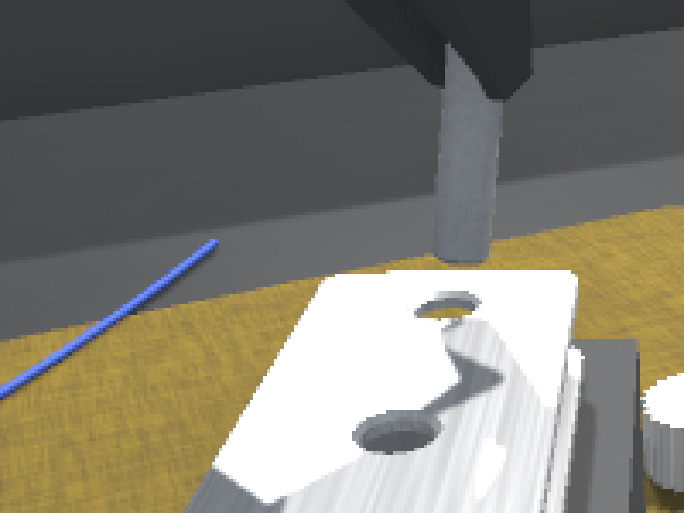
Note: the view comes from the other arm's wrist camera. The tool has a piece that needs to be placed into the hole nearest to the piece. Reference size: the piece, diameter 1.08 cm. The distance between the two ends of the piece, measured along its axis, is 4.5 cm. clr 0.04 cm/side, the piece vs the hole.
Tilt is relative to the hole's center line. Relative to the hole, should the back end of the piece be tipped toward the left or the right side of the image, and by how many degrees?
Toward the left side, 9 degrees

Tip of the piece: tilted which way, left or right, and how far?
9° to the left

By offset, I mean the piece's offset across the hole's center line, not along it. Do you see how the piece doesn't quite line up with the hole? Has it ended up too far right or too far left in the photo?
It's ended up too far right.

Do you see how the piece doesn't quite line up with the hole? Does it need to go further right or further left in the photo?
It needs to go further left.

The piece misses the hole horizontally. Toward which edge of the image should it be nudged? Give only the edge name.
left

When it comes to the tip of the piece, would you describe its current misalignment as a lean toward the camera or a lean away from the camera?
Toward

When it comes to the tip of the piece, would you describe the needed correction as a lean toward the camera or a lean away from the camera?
Away
